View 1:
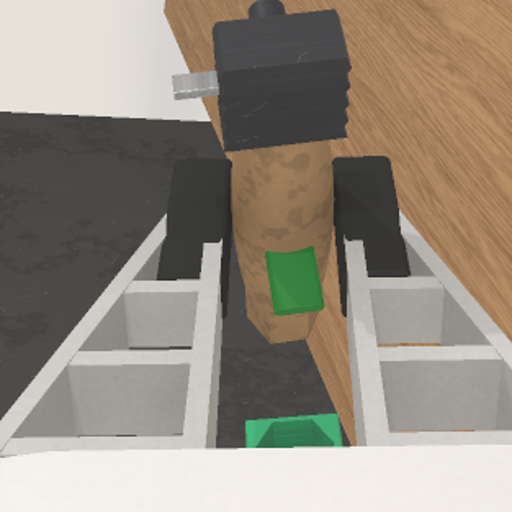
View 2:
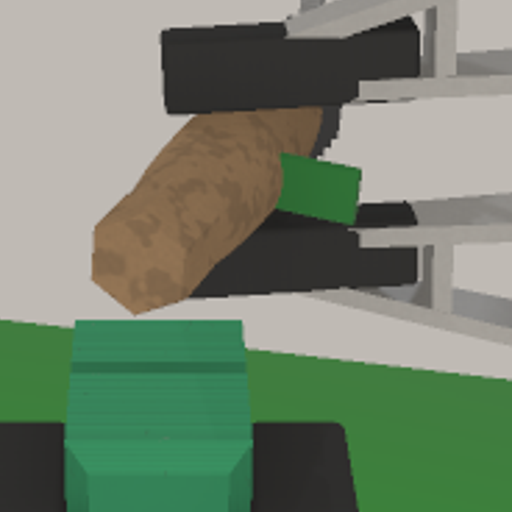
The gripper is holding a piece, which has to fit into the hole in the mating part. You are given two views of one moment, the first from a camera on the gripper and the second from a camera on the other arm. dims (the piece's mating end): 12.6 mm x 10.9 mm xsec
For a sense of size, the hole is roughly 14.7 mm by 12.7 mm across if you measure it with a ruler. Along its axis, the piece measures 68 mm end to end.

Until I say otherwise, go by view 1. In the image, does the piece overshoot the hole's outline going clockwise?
No.
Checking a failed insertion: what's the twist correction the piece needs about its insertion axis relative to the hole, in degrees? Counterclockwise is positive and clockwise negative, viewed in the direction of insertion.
-4°
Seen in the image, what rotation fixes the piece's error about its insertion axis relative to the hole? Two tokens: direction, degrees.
clockwise 4
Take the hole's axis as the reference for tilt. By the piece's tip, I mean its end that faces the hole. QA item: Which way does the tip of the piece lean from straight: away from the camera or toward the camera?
The tip leans 21° away from the camera.
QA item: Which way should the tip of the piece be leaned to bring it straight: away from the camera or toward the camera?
The tip should be leaned 21° toward the camera.
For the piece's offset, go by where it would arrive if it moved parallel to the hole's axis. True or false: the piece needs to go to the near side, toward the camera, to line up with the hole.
True
